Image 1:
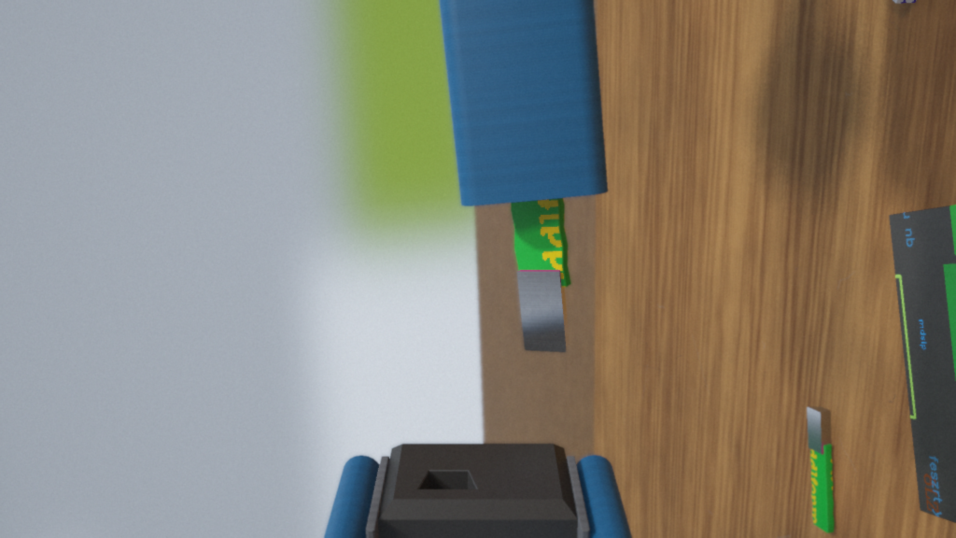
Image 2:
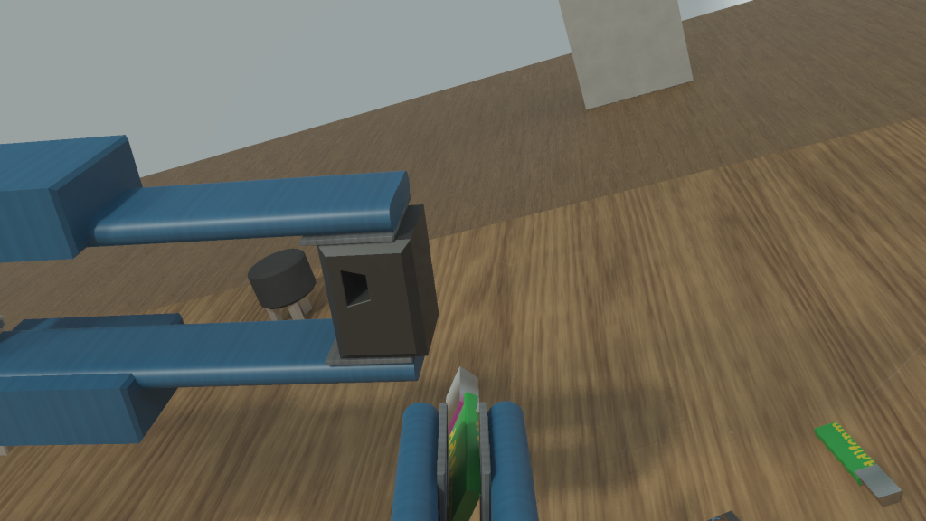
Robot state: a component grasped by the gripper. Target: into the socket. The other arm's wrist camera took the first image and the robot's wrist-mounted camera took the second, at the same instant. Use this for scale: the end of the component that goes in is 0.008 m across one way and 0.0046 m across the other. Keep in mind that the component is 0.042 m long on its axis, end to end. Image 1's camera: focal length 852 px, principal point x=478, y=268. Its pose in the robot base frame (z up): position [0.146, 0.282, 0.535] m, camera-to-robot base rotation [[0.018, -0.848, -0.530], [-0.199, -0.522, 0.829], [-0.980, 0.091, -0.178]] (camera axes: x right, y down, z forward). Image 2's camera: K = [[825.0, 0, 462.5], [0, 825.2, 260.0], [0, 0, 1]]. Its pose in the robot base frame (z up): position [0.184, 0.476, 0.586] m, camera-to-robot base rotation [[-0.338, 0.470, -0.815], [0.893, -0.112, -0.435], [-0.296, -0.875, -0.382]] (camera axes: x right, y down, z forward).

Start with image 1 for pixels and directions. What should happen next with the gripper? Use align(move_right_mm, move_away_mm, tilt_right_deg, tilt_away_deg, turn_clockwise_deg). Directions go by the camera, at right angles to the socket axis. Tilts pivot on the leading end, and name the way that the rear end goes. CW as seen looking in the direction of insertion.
align(-16.7, -23.6, 6, -7, -27)
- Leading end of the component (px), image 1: x=550, y=348
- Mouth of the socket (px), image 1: x=448, y=479
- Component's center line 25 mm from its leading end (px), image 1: x=537, y=208
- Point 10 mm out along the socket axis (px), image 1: x=447, y=422
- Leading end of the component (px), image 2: x=463, y=384
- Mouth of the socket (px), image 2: x=355, y=288
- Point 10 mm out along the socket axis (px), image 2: x=345, y=311
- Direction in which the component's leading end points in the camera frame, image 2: [-0.01, -0.35, 0.94]
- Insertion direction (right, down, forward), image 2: [0.11, -0.46, 0.88]
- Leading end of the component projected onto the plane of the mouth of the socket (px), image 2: x=468, y=352
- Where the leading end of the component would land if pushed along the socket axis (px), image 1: x=548, y=409
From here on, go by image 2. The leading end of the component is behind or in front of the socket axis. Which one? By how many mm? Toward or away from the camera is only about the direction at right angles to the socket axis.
Behind, 7.4 mm
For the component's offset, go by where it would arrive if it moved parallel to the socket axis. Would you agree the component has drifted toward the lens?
No
